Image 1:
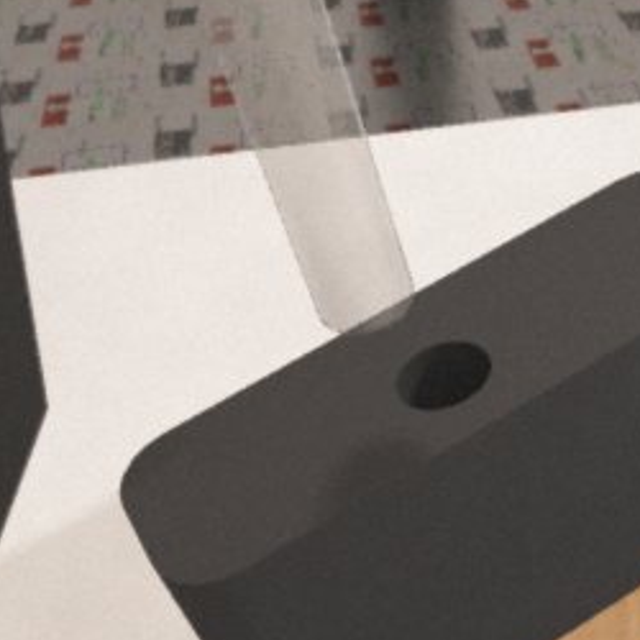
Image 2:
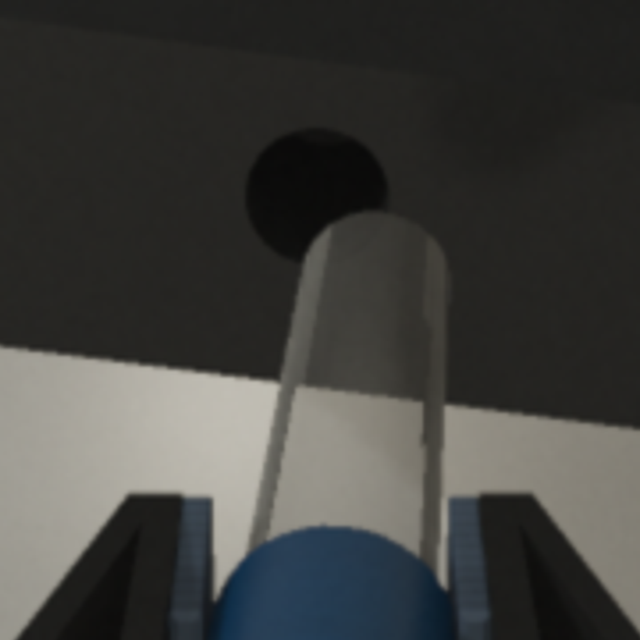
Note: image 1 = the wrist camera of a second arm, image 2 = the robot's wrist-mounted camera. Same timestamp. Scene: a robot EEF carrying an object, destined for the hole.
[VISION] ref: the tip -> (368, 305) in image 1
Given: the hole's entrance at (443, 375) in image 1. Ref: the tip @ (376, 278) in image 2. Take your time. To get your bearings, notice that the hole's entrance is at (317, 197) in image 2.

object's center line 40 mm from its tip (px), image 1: (267, 18)
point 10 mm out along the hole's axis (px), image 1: (421, 318)
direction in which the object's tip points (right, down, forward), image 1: [0.20, 0.74, 0.64]
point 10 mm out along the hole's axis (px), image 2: (313, 238)
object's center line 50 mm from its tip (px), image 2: (344, 547)
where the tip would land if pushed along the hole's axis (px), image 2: (377, 213)
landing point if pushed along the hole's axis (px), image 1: (404, 393)
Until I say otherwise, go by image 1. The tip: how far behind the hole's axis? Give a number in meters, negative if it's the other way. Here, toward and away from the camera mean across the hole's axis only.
-0.0005
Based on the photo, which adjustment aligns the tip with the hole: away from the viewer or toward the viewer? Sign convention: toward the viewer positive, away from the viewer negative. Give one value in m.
-0.0005
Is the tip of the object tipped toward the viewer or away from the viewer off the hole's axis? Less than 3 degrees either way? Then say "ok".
ok
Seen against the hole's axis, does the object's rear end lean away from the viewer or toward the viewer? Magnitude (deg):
toward, 1 degree
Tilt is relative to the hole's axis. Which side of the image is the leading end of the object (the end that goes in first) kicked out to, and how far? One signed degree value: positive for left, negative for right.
2°
